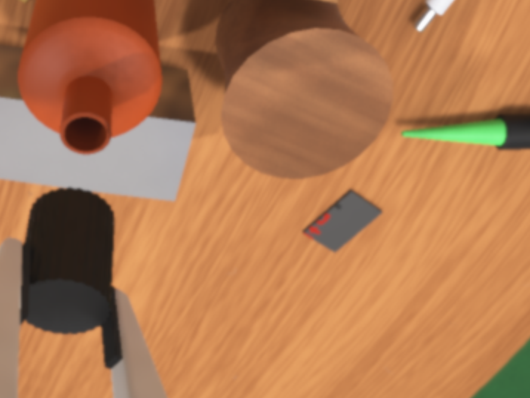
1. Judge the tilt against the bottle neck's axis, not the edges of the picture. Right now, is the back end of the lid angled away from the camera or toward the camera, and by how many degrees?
Away from the camera, 4 degrees

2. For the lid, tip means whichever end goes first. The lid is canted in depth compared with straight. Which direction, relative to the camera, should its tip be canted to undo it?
Away from the camera

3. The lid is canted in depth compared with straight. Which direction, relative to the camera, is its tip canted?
Toward the camera

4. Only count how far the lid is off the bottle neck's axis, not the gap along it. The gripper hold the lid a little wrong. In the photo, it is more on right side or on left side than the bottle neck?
Left side

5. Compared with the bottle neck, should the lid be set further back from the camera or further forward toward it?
Further forward

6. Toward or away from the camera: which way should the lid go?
Toward the camera

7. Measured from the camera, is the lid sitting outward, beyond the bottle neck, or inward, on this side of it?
Outward
